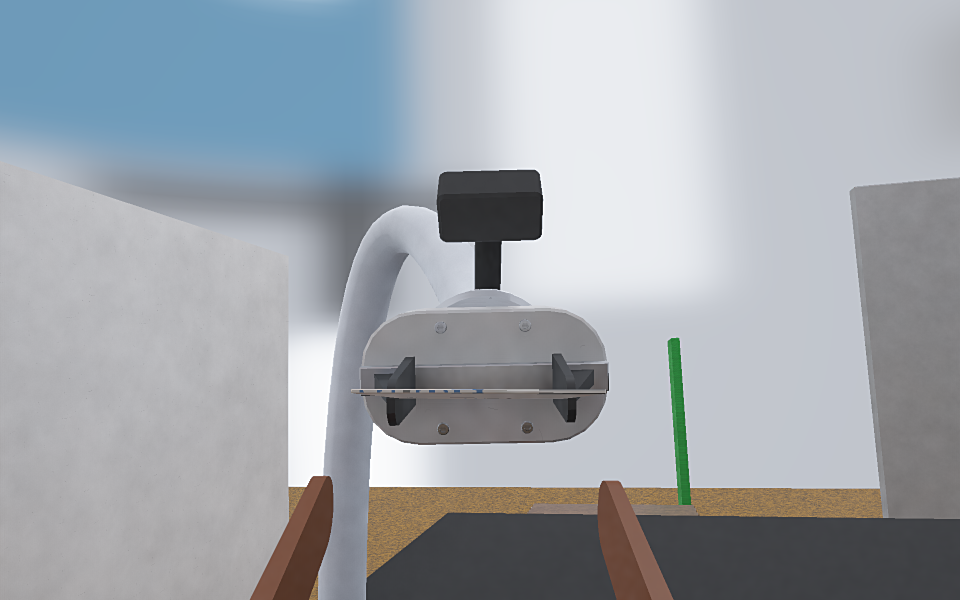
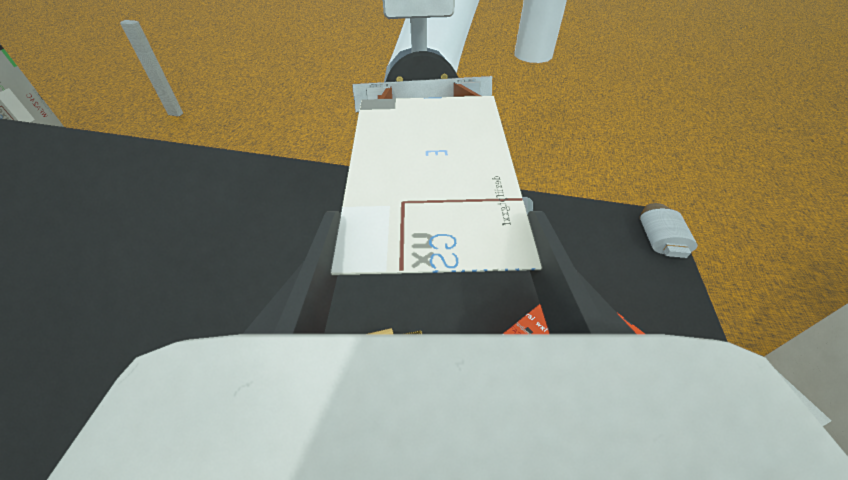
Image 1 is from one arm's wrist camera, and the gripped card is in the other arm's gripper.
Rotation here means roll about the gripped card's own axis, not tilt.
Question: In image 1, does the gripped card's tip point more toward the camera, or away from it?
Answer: toward
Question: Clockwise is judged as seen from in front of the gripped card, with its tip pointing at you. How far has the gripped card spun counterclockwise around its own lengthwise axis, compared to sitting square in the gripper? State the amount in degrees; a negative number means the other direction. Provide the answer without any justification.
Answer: -1
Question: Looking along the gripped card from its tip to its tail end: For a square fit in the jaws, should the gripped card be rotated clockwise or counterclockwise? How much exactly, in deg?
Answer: counterclockwise, 1°
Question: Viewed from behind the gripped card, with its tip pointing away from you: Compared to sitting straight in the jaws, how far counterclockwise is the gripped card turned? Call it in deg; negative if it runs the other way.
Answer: 1
